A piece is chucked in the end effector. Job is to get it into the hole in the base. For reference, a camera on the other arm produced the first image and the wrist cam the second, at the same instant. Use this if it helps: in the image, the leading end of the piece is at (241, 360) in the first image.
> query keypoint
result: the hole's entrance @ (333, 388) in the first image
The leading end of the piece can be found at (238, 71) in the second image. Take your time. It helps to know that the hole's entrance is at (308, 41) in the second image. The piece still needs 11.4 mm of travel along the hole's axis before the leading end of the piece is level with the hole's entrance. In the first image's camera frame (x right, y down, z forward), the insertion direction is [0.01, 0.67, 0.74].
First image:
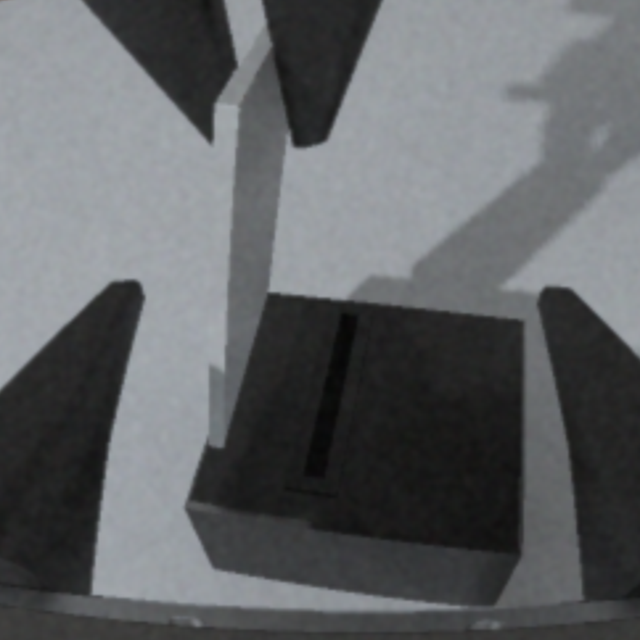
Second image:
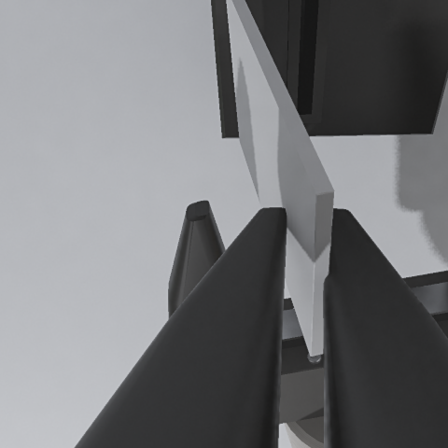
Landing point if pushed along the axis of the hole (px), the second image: (237, 52)
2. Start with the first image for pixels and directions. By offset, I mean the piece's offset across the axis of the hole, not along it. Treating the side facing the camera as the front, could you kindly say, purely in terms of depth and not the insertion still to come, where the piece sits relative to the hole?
Behind it
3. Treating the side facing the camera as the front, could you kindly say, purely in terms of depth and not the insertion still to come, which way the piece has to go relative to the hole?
Toward the front
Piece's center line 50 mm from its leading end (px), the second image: (277, 175)
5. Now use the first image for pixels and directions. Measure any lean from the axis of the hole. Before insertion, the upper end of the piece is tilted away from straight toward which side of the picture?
Right
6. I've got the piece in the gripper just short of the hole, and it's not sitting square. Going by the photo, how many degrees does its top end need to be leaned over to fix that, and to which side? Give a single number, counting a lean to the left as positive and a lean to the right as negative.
10°
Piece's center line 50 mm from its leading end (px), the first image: (253, 201)
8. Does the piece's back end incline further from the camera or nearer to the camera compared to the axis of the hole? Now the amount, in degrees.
Nearer, 3 degrees
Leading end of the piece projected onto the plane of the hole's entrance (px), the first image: (246, 388)
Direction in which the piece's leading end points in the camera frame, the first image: [-0.16, 0.64, 0.75]
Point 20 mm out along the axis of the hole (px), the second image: (315, 75)
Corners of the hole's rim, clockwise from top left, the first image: (340, 313), (359, 315), (324, 478), (302, 475)
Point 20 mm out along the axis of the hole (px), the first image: (331, 337)
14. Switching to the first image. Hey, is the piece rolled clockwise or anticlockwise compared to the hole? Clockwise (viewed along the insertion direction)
Anticlockwise
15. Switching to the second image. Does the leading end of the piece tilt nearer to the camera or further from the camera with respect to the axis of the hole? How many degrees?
Nearer, 1 degree
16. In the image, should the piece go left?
No
